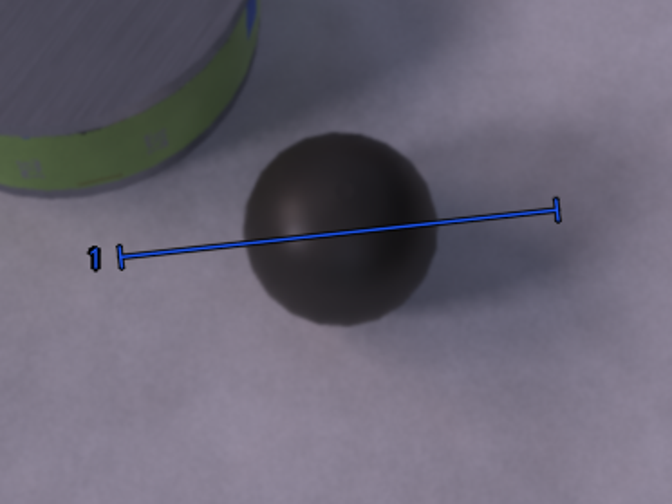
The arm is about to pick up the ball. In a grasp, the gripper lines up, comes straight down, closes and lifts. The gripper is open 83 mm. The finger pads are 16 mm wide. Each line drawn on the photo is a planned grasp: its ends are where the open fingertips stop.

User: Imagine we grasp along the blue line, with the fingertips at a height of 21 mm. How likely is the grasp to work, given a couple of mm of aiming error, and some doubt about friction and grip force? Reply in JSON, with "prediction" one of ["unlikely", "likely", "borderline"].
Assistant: {"prediction": "likely"}
